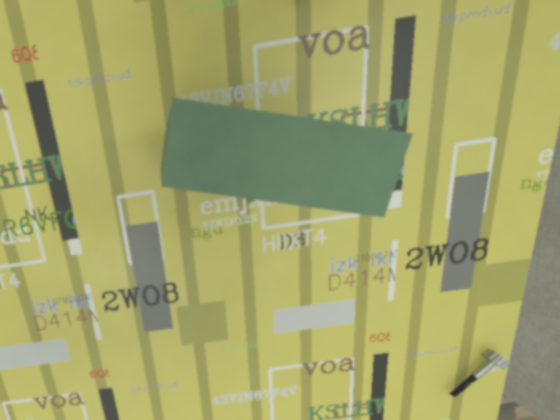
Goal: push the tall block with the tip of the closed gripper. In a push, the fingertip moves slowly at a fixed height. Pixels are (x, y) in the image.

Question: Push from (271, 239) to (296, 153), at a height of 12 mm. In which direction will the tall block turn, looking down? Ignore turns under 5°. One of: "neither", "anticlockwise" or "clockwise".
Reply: anticlockwise
